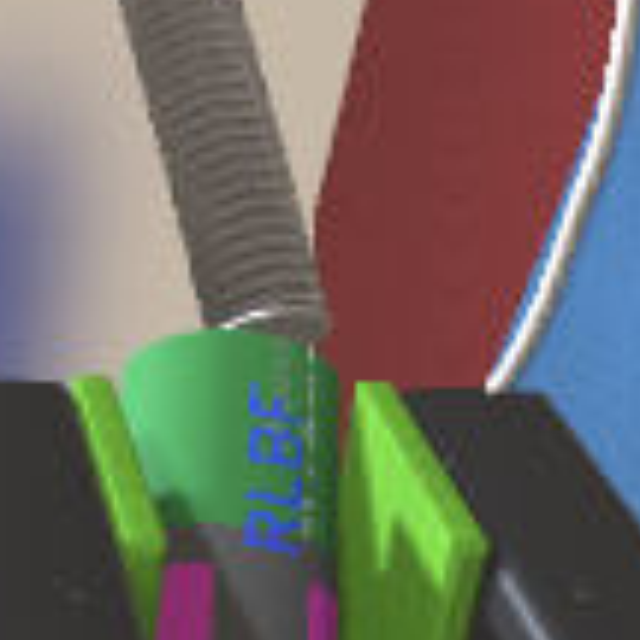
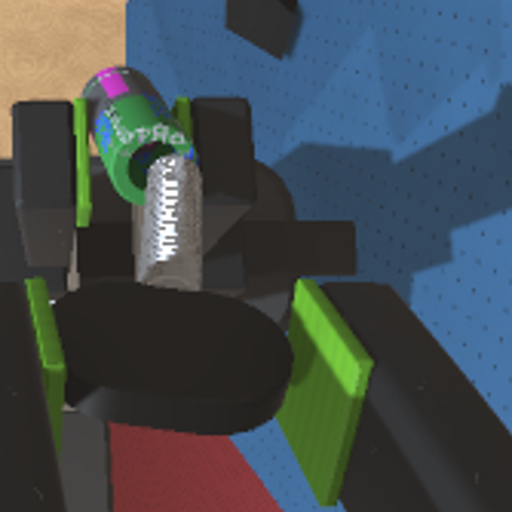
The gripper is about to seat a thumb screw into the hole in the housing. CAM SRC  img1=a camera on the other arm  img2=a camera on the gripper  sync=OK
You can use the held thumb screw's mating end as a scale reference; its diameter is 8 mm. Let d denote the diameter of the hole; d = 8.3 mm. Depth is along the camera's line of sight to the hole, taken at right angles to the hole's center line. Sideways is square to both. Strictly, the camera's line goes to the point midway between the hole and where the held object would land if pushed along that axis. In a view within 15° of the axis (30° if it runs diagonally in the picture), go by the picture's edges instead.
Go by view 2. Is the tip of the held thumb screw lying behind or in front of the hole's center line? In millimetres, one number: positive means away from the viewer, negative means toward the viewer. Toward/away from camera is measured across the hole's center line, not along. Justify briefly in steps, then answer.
View 2: tip at [174, 177], hole at [155, 167]
View 1: tip at [271, 339], hole at [231, 377]
Let g be the gap along the axis, d the offset away from view 2's camera, and s the offset to the right in view 2
s ≈ 1.7 mm
In view 2 it looks 2.6 mm out along the axis: 0.48 g + 0.88 d - 0.01 s = 2.6
In view 1 it looks 2.4 mm out along the axis: 0.9 g + 0.34 d - 0.28 s = 2.4
Solving: g = 2.6 mm, d = 1.6 mm
Answer: 1.6

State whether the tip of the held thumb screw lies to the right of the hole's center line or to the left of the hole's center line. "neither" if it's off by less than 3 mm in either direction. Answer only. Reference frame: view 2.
neither

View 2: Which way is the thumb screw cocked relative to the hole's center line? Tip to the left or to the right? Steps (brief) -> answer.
Tip at [174, 177]
50 mm back along its center line: [163, 406]
If it were straight, that would be at [289, 389]
The difference has a component of 120.5 px to the left
At about 9.55 px/mm, that's 120.5 / 9.55 = 12.6 mm
Its rear end leans asin(12.6 / 50) = 15° that way, so its tip points to the right
Answer: right
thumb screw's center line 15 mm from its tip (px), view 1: [215, 126]
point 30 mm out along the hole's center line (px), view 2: [212, 272]
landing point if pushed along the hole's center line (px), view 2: [170, 170]
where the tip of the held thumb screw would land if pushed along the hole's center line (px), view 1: [270, 377]

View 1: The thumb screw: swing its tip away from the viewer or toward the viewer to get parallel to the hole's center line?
toward
